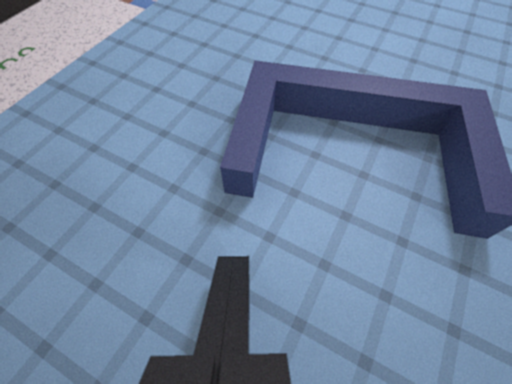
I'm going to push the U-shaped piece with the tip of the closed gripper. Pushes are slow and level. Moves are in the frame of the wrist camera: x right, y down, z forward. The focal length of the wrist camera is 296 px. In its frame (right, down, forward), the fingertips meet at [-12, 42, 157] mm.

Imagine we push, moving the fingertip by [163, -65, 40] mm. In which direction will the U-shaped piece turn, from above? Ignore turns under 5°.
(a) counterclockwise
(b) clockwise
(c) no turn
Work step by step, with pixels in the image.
The push goes from [234, 270] to [482, 156].
In the image, it goes mostly right.
The center of mass is at [359, 123]. Projected to the push's height, it's at [357, 128].
The push's line passes below the center of mass.
Pushing right, below the center of mass, turns it counterclockwise.
Answer: a
